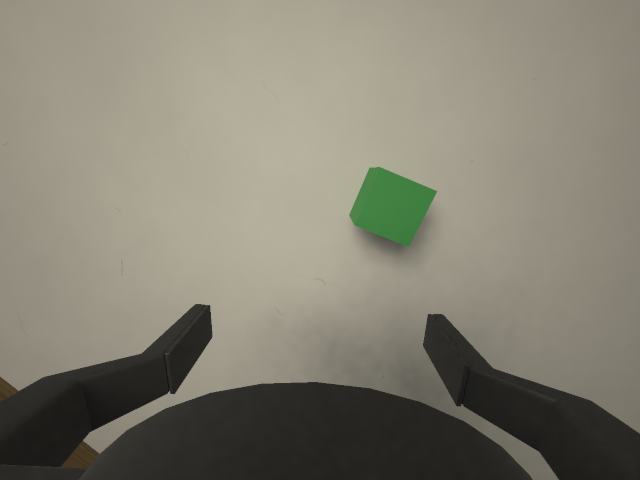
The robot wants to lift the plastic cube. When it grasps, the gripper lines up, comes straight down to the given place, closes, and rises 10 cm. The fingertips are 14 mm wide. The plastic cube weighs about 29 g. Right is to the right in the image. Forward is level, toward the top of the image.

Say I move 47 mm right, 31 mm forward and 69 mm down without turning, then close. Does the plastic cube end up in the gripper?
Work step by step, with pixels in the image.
Open fingertips: (331, 211) and (467, 216)
Their height above the table: 11 mm
Way in: clear.
The fingers overlap it by 21 mm from their tips.
Width at the pads: 33 mm
Once gripped, the pads press on it about 5° from head-on.
Weight: about 29 g
Center of mass: (387, 204), 7 mm horizontally from the middle of where it's gripped
The pads can hold that.
Answer: Yes.

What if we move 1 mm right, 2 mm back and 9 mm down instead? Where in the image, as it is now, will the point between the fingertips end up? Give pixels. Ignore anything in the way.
(321, 315)

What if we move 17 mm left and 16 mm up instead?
(262, 354)

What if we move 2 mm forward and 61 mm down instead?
(320, 264)

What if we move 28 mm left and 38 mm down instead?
(264, 283)

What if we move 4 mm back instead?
(318, 334)

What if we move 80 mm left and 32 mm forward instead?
(90, 243)
